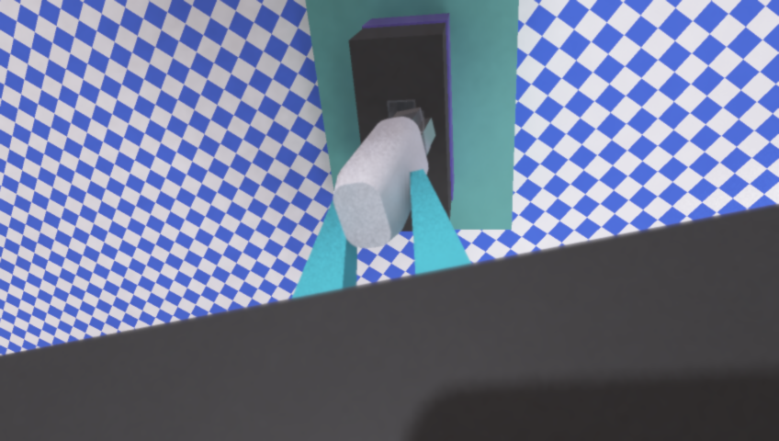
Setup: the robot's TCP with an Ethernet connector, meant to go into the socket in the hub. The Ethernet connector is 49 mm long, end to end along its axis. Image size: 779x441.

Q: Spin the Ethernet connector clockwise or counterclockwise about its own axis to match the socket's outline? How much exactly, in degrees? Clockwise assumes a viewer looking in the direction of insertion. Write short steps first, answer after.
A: Across its tip, its midline runs from (398, 132) to (429, 126)
Matched to the socket, that would run from (398, 129) to (430, 129)
So it's rolled about 11° counterclockwise
Answer: clockwise, 11°
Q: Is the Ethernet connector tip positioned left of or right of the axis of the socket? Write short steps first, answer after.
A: Tip at (414, 129), socket at (402, 122)
Gap along the axis ≈ 6.5 mm
Pushed straight in, it lands at (416, 122)
Its miss has a component of 12.7 px right
Scale that way ≈ 3.53 px/mm
Offset = 12.7 / 3.53 = 3.6 mm
Answer: right
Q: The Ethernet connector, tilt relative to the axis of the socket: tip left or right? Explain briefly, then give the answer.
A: Tip at (414, 129)
30 mm back along its center line: (386, 175)
If it were straight, that would be at (400, 174)
The difference has a component of 13.3 px left
At about 4.54 px/mm, that's 13.3 / 4.54 = 2.9 mm
Its tail end leans asin(2.9 / 30) = 6° that way, so its tip points right
Answer: right
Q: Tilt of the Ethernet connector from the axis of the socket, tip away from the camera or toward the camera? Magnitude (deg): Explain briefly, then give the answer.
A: Tip at (414, 129)
30 mm back along its center line: (386, 175)
If it were straight, that would be at (400, 174)
The difference has a component of 5.6 px away from the camera
At about 4.11 px/mm, that's 5.6 / 4.11 = 1.4 mm
Its tail end leans asin(1.4 / 30) = 3° that way, so its tip points toward the camera
Answer: toward, 3°
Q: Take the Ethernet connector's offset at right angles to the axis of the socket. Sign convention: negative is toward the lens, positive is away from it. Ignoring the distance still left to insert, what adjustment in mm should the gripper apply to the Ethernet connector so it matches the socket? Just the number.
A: 1.4
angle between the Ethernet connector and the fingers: 22°
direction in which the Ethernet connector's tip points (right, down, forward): [0.24, -0.47, 0.85]
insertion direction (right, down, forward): [0.14, -0.47, 0.87]
